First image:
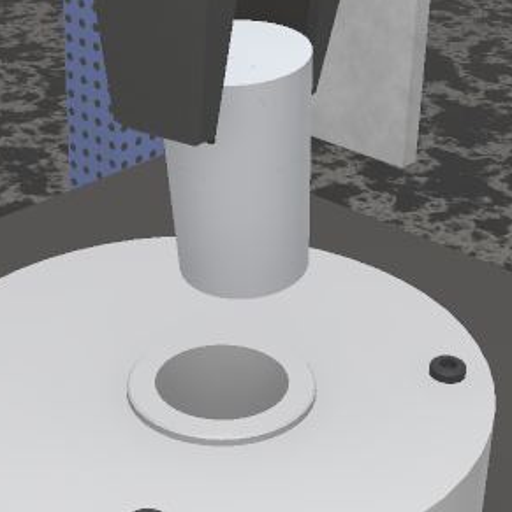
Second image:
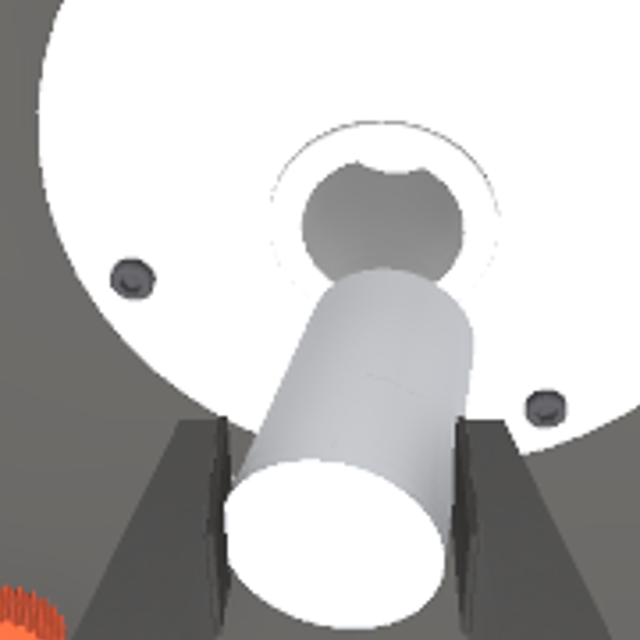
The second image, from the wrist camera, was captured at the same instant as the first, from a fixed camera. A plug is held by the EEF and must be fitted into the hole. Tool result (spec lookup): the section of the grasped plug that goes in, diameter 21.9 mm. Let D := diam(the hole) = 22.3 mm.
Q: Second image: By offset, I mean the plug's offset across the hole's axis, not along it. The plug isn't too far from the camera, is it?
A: Yes, it is.
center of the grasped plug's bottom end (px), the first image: [244, 261]
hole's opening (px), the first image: [222, 380]
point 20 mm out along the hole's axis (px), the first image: [224, 275]
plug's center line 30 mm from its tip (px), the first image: [235, 93]
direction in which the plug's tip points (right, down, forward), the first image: [0.01, 0.87, 0.50]
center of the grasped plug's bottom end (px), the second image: [391, 340]
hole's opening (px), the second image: [382, 230]
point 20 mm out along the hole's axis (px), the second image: [373, 314]
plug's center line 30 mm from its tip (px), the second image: [343, 503]
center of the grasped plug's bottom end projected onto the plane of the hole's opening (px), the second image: [399, 245]
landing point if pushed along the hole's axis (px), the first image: [240, 377]
